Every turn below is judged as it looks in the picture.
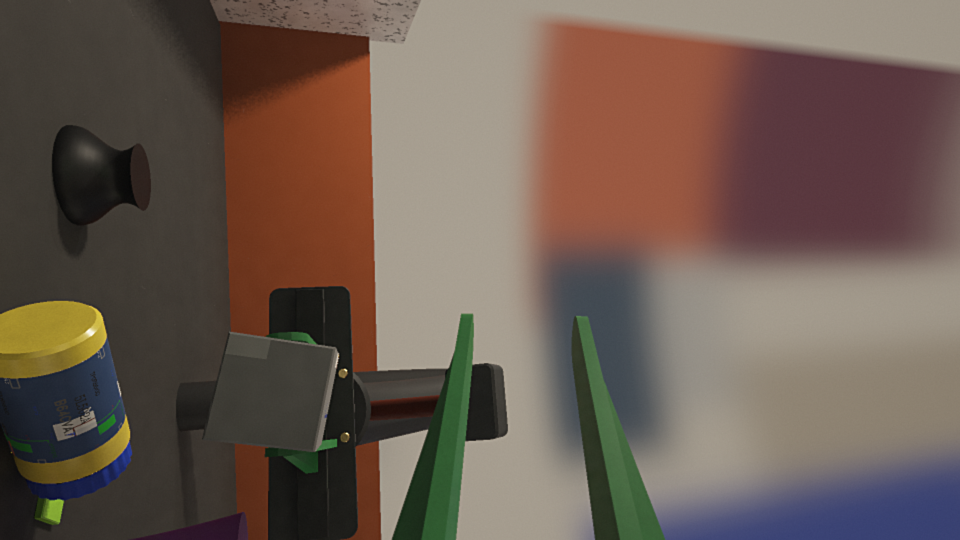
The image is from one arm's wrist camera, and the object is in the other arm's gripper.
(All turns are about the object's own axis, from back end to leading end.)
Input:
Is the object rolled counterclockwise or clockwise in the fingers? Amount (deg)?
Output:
Clockwise, 13°
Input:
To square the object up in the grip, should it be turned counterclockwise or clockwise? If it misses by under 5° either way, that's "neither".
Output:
Counterclockwise
